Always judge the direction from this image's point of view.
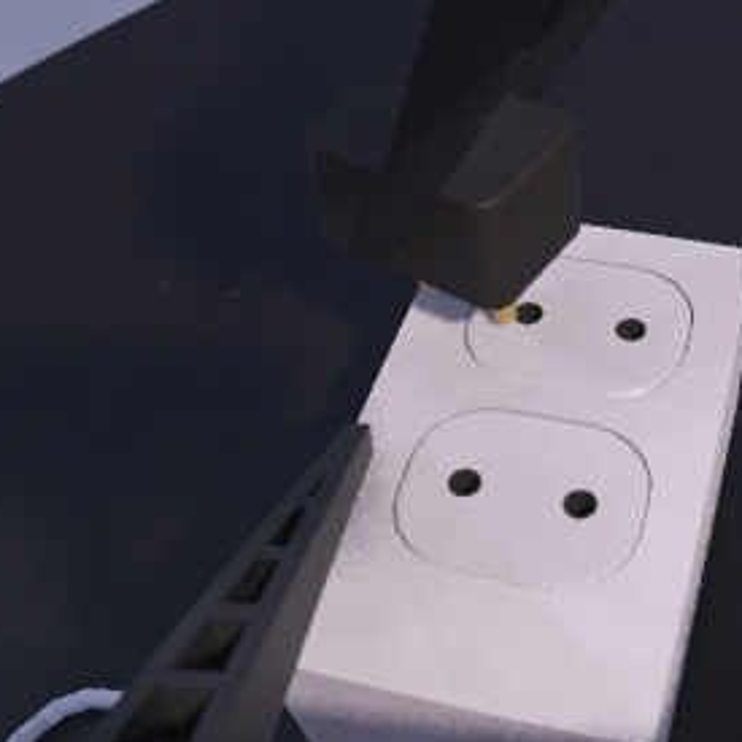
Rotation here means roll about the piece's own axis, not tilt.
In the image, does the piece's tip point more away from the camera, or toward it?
away
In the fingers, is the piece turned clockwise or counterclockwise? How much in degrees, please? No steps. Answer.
clockwise, 3.9°
